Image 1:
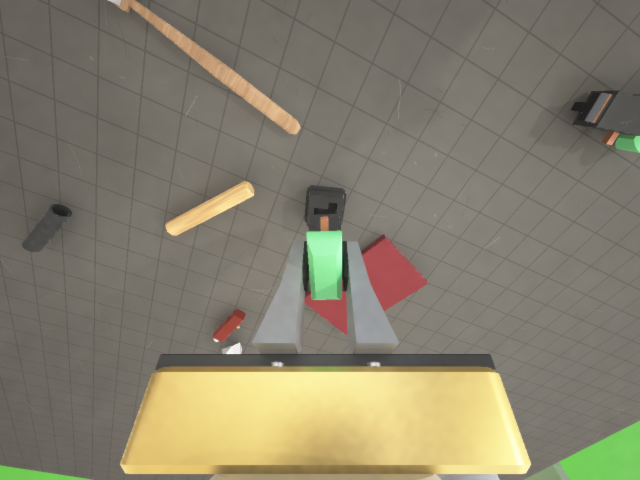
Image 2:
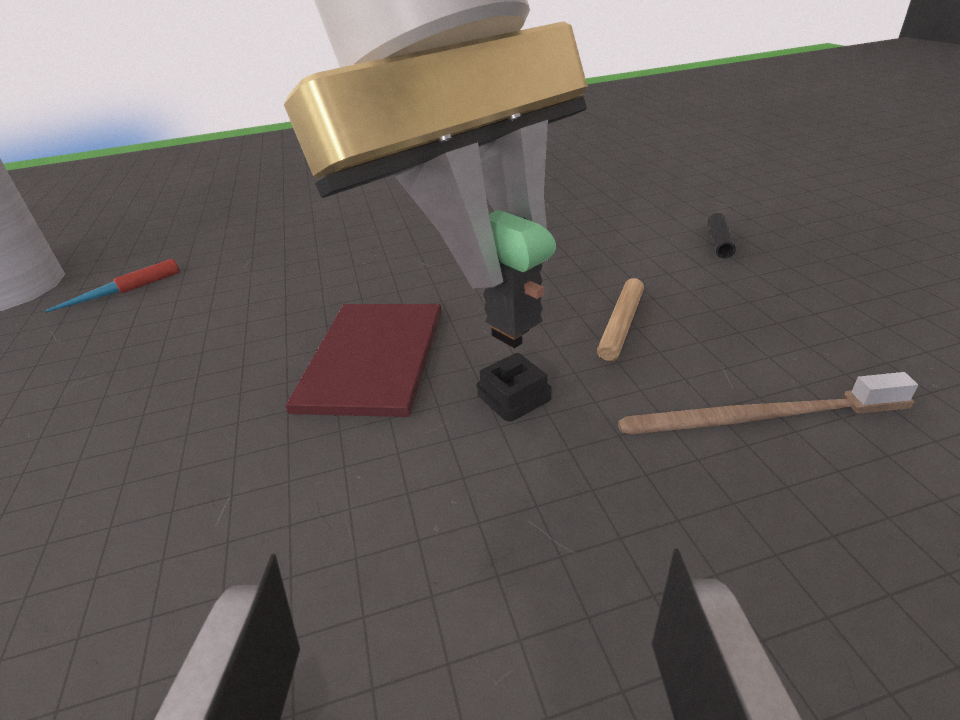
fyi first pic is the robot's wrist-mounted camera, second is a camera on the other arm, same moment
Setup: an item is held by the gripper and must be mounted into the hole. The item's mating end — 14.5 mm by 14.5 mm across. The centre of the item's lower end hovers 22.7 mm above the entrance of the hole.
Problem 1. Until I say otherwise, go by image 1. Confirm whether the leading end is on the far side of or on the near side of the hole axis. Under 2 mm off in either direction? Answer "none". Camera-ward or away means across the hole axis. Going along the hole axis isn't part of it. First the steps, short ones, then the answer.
Image 1: leading end at (325,223), hole at (324,212)
Image 2: leading end at (514,335), hole at (512,372)
Let g be the gap along the axis, d the offset away from image 1's camera, and s the offset to the right in image 1
s ≈ 0.1 mm
In image 1 it looks 6.6 mm out along the axis: 0.39 g + 0.92 d = 6.6
In image 2 it looks 16.6 mm out along the axis: 0.78 g + 0.47 d - 0.41 s = 16.6
Solving: g = 22.8 mm, d = -2.5 mm
=> Near side

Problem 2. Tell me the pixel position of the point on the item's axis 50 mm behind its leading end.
(325,271)

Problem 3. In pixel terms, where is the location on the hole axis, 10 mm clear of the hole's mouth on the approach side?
(325,218)

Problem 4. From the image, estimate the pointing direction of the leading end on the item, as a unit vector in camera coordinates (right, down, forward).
[0.00, -0.50, 0.87]

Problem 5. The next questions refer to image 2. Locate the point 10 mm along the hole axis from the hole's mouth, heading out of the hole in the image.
(512,355)

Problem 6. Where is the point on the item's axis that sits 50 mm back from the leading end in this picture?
(509,232)

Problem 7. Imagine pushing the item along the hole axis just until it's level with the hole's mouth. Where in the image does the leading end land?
(516,375)

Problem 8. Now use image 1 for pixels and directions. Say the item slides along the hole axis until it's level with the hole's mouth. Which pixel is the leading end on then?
(325,209)
